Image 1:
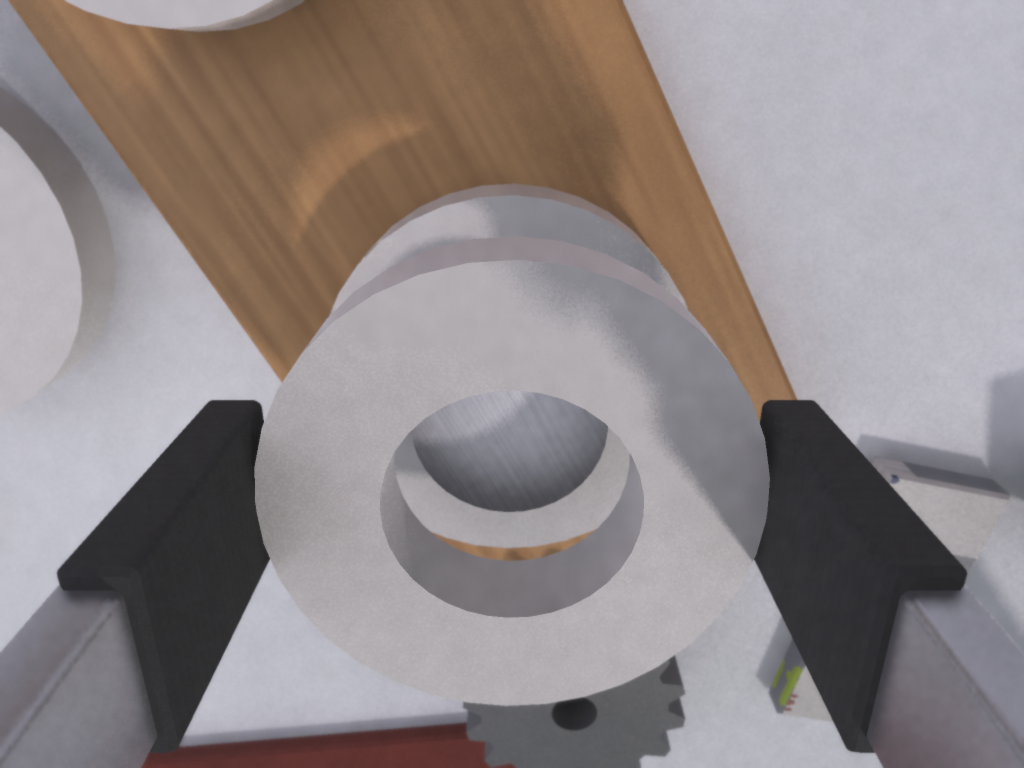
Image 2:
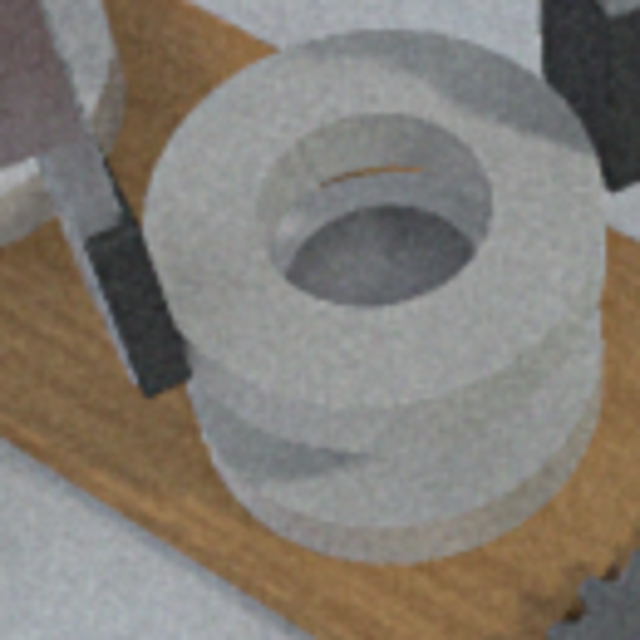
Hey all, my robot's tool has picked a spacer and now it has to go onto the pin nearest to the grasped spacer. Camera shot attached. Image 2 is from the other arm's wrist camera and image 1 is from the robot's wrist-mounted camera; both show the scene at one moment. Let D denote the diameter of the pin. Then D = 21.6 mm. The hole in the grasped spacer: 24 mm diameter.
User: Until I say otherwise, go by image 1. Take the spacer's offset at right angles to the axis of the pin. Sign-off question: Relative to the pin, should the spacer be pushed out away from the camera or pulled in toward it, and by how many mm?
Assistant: In toward the camera, 1 mm

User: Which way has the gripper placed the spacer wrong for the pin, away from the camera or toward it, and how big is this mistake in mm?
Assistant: Away from the camera, 1 mm.

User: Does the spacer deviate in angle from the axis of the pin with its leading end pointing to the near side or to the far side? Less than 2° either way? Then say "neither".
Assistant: neither

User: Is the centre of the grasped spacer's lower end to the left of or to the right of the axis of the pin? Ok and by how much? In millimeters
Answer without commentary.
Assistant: 0 mm

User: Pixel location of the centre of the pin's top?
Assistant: [509, 427]

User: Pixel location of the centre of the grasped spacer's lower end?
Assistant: [511, 462]

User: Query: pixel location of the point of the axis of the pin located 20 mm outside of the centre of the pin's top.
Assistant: [508, 530]

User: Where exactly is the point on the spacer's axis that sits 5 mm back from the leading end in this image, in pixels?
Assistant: [511, 488]

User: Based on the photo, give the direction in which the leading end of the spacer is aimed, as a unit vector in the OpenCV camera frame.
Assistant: [0.00, -0.39, 0.92]

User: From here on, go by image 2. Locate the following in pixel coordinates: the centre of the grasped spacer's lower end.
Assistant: [383, 258]

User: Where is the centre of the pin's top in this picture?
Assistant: [383, 287]

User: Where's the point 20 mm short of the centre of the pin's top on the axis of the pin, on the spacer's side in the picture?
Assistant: [362, 176]

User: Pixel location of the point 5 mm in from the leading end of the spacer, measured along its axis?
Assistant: [378, 231]

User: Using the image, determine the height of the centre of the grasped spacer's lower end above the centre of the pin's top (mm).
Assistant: 6 mm

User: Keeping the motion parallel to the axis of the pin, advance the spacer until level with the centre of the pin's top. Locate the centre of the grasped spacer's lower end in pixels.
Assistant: [389, 292]

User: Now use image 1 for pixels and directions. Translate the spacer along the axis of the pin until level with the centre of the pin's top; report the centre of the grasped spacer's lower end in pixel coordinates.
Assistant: [512, 434]
